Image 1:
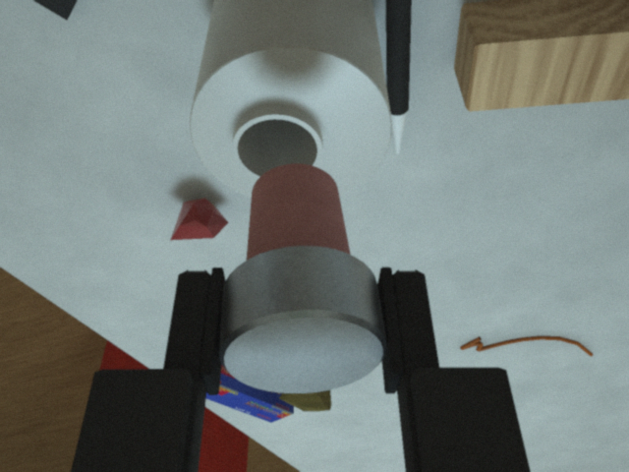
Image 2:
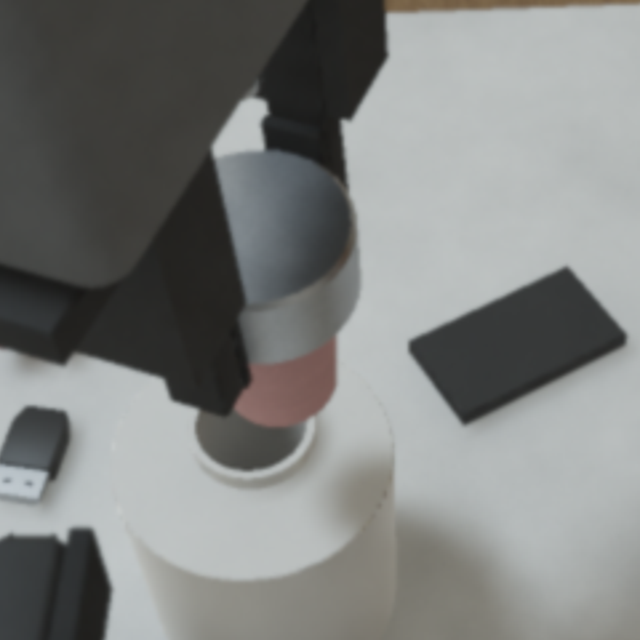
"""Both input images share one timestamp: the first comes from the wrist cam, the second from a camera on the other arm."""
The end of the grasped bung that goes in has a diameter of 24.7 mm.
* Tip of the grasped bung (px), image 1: [295, 195]
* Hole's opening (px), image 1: [277, 151]
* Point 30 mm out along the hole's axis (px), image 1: [274, 223]
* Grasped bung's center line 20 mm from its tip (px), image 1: [298, 256]
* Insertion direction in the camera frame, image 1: [-0.01, -0.77, 0.64]
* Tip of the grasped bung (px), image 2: [280, 377]
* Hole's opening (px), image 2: [251, 423]
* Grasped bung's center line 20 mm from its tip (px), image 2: [270, 318]
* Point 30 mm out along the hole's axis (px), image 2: [236, 341]
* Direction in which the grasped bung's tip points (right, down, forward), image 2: [0.01, 0.49, 0.87]
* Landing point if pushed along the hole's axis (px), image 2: [292, 462]
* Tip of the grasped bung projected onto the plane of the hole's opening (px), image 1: [296, 119]
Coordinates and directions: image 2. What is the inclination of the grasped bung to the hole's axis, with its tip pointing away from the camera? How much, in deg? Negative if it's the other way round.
+2
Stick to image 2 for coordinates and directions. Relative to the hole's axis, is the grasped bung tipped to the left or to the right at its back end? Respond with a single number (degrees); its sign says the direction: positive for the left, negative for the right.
+1
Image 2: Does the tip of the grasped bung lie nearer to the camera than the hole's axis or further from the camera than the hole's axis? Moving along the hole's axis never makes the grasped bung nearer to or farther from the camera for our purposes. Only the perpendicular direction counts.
Nearer
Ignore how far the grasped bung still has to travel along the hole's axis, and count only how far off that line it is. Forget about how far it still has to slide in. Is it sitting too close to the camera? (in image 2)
Yes
